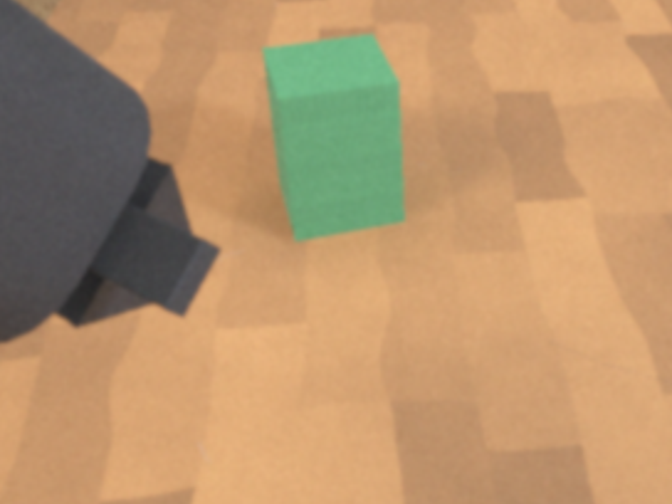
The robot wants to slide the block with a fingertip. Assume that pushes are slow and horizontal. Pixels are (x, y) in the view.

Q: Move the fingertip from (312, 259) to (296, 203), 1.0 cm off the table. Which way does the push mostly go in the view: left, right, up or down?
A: up

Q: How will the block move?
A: It slides, and turns clockwise by about 25° (seen from above).
